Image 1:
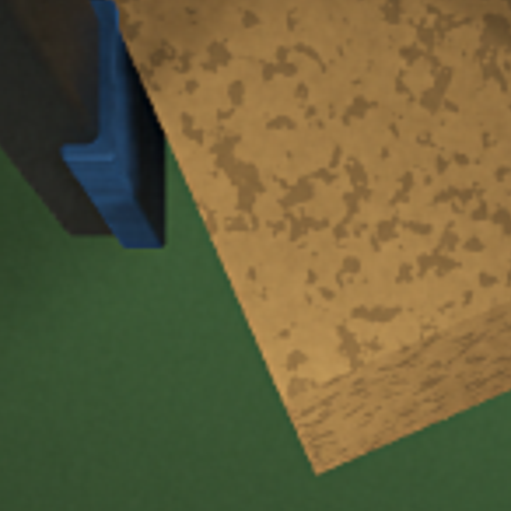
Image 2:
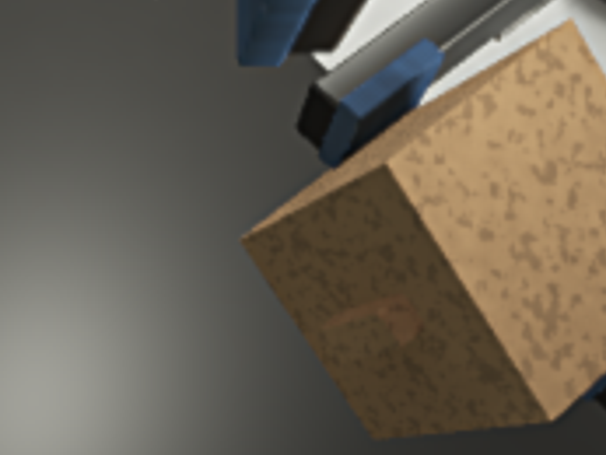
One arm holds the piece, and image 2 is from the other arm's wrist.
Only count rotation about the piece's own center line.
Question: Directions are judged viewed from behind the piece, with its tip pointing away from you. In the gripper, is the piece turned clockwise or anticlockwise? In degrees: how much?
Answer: Anticlockwise, 24°
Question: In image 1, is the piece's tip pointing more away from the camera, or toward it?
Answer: Away
